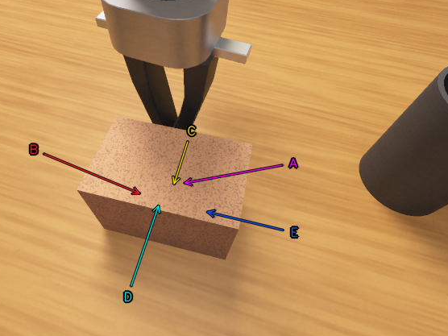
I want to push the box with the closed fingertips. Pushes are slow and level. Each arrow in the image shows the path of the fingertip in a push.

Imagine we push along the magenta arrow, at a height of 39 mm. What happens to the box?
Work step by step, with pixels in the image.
The push goes from (282, 165) to (184, 183).
In the image, it goes mostly left.
The center of mass is at (172, 189). Projected to the push's height, it's at (171, 185).
The push's line passes through the center of mass.
Pushing left, through the center of mass, slides it with almost no turn.
Answer: It slides along with almost no turn.
